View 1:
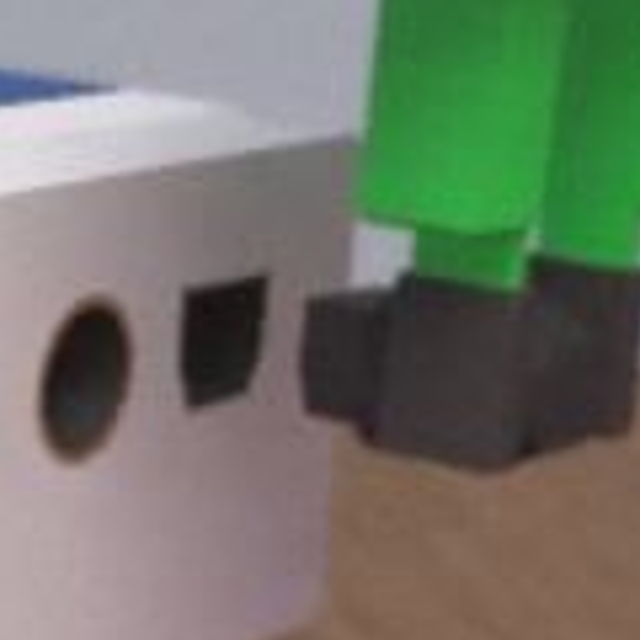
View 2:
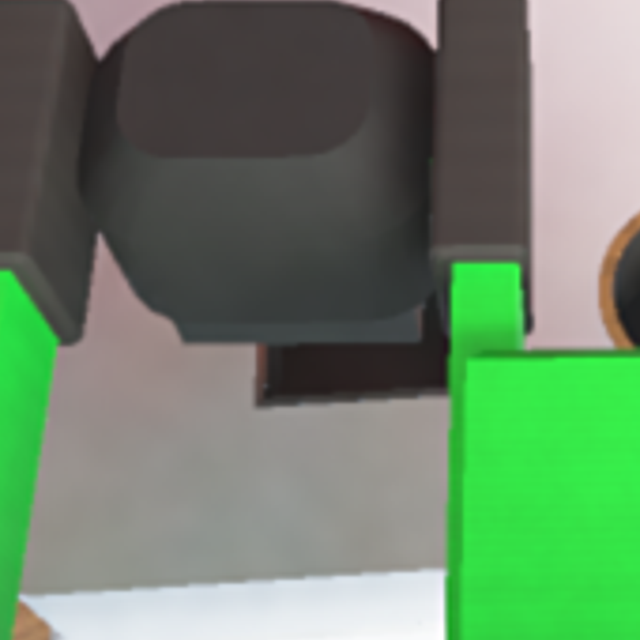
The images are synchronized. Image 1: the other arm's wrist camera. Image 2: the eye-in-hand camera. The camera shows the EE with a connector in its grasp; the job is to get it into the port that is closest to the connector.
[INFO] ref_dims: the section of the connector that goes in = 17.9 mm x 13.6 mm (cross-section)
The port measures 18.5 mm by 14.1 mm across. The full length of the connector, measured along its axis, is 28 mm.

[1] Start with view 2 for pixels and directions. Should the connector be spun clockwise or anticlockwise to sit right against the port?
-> anticlockwise

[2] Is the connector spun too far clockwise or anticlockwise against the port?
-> clockwise

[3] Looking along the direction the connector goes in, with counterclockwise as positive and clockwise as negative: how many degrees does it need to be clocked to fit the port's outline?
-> 3°

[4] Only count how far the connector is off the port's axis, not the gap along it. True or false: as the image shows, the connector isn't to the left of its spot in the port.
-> False
